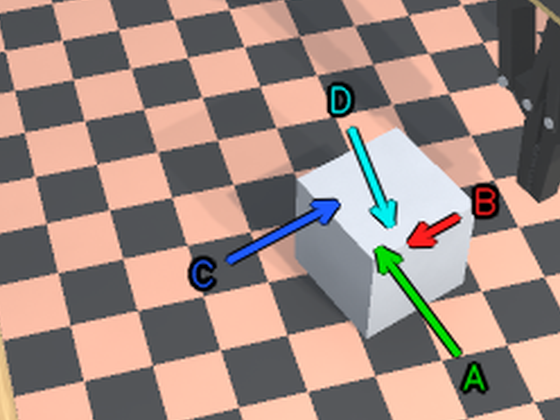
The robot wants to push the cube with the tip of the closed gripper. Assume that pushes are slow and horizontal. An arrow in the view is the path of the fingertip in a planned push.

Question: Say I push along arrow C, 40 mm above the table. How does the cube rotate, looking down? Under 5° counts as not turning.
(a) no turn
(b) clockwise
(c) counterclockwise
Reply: b
